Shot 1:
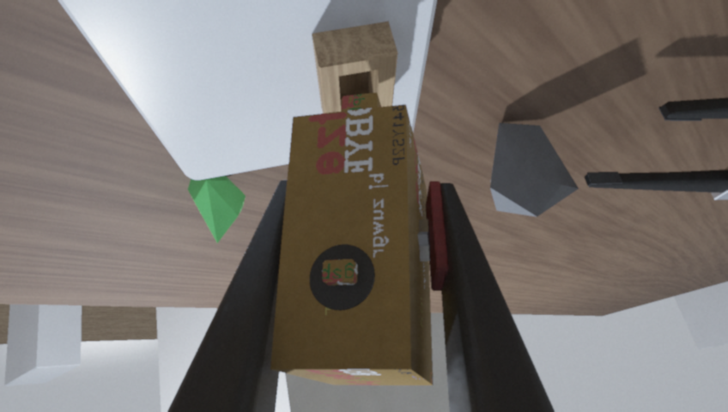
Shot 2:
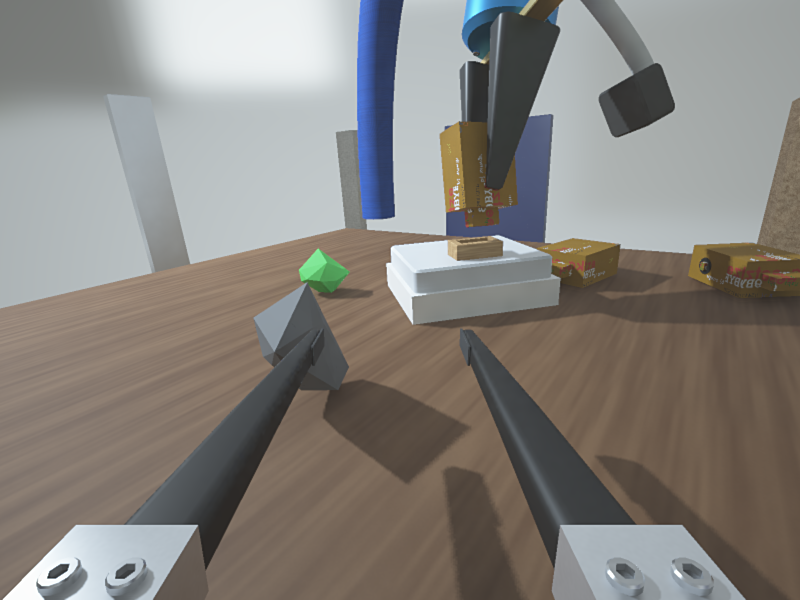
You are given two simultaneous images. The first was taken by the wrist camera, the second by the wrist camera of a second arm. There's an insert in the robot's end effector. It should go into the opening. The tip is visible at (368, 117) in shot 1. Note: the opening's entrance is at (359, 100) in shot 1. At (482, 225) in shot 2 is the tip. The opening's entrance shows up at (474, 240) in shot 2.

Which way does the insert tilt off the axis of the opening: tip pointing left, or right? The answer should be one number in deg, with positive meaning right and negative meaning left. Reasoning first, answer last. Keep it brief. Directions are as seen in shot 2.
Tip at (482, 225)
50 mm back along its center line: (477, 149)
If it were straight, that would be at (483, 146)
The difference has a component of 6.6 px left
At about 1.59 px/mm, that's 6.6 / 1.59 = 4.2 mm
Its rear end leans asin(4.2 / 50) = 5° that way, so its tip points right
Answer: 5
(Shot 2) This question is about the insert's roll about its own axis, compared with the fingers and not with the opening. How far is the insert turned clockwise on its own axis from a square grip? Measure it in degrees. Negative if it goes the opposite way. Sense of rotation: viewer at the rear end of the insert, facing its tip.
-13
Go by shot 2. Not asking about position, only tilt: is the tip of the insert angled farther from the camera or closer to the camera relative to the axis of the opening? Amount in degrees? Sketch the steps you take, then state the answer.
If it were straight, the insert would be seen about 81° from end-on
It's seen about 93° from end-on
Its rear end leans 93 - 81 = 12° farther from the camera, so its tip points closer to the camera
Answer: closer, 12°
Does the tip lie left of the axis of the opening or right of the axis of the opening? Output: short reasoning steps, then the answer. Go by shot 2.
Tip at (482, 225), opening at (474, 240)
Gap along the axis ≈ 9.5 mm
Pushed straight in, it lands at (482, 239)
Its miss has a component of 7.6 px right
Scale that way ≈ 1.5 px/mm
Offset = 7.6 / 1.5 = 5.1 mm
Answer: right
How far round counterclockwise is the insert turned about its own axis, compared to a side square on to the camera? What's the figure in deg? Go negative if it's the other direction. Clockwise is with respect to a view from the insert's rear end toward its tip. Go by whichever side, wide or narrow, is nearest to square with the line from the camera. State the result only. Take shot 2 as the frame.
35
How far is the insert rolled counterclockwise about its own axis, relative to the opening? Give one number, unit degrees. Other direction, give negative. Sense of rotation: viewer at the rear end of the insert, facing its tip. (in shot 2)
13
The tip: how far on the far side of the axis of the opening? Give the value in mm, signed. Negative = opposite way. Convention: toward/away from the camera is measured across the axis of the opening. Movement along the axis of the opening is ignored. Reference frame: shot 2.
1.5
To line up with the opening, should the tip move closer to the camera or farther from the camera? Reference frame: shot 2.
closer
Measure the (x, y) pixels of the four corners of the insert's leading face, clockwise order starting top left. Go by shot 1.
(343, 96), (377, 92), (391, 136), (362, 139)
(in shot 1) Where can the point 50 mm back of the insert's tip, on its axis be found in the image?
(365, 315)
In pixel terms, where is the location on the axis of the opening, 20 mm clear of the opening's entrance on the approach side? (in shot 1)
(374, 163)
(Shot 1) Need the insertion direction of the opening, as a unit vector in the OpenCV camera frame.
[-0.20, -0.90, 0.38]
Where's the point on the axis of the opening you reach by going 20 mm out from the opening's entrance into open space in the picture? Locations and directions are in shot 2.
(475, 210)
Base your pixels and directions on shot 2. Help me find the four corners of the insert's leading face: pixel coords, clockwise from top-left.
(466, 227), (473, 226), (498, 224), (491, 225)
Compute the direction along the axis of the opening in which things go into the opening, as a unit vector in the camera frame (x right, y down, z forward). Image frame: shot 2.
[0.06, 0.94, 0.33]
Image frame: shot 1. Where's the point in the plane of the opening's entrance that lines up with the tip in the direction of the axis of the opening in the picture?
(361, 87)
